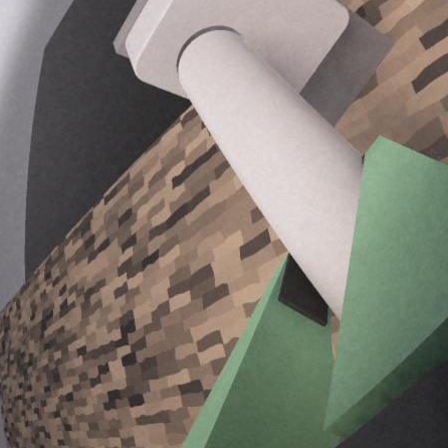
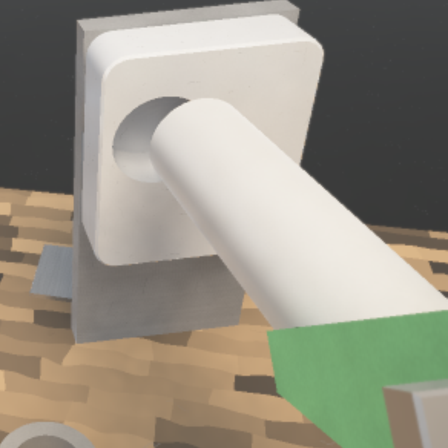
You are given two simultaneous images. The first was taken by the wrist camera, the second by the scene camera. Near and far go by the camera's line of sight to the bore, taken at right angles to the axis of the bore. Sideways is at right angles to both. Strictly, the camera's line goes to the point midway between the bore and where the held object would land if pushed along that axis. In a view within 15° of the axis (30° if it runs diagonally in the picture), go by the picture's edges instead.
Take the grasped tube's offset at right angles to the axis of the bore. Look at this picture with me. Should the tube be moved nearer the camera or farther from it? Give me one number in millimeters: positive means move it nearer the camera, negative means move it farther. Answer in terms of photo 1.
-12 mm

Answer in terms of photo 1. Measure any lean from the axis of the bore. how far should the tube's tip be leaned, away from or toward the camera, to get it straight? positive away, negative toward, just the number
-3°
